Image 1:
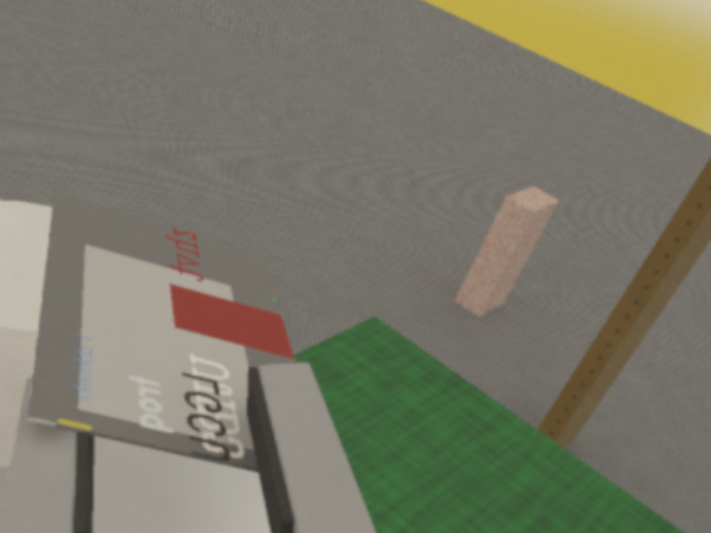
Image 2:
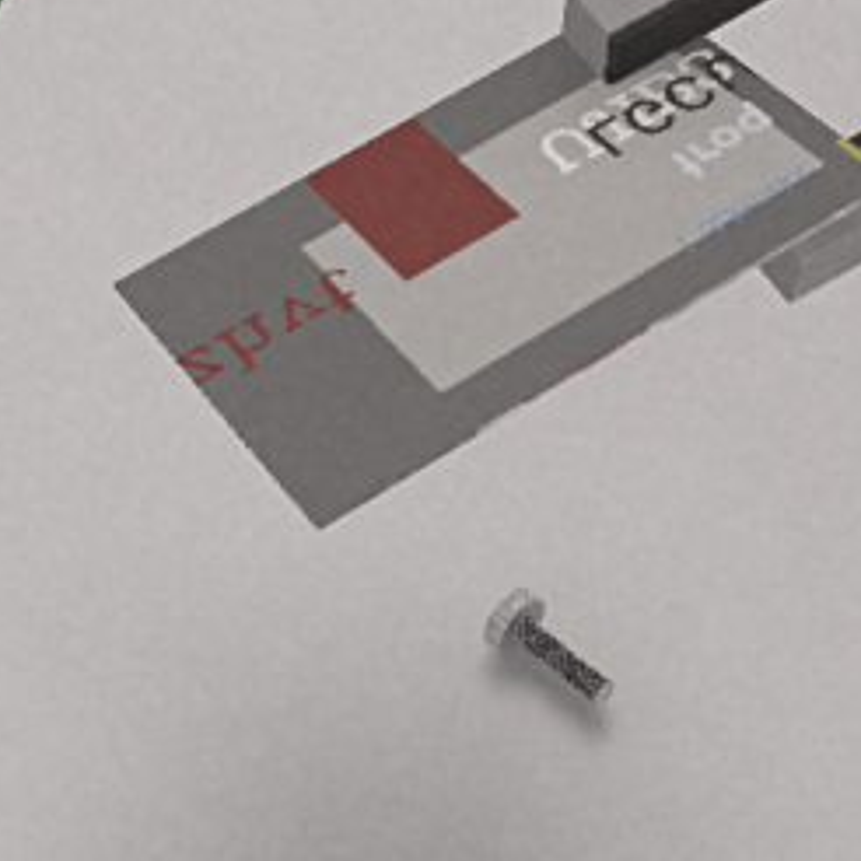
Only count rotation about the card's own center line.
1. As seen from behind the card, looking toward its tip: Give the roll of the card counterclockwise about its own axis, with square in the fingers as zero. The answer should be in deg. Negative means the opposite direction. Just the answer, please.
-21
